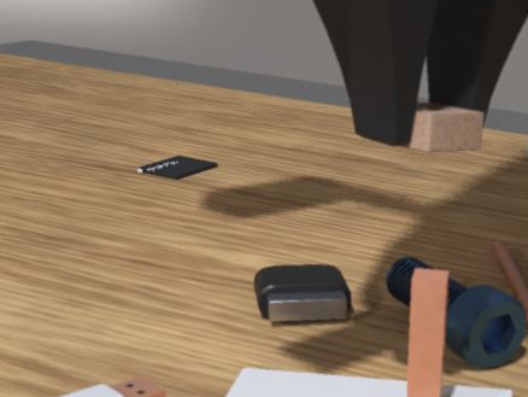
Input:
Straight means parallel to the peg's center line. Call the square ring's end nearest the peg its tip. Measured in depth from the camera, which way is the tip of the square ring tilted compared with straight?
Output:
Toward the camera
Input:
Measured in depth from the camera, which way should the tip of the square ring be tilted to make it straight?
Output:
Away from the camera
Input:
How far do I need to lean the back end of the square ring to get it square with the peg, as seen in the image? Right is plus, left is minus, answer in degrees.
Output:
-2°
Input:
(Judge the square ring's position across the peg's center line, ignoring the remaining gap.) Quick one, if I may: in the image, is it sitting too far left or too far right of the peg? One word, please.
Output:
left
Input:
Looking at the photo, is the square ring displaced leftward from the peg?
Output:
Yes
